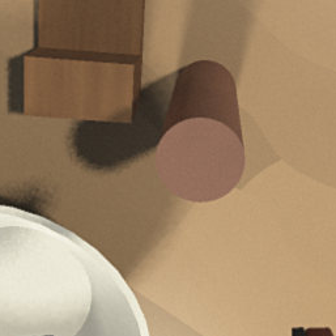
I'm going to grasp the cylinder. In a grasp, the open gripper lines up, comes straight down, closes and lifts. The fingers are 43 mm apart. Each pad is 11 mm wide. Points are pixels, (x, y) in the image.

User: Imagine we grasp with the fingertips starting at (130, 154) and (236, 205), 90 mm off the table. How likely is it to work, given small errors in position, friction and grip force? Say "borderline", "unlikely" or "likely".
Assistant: borderline
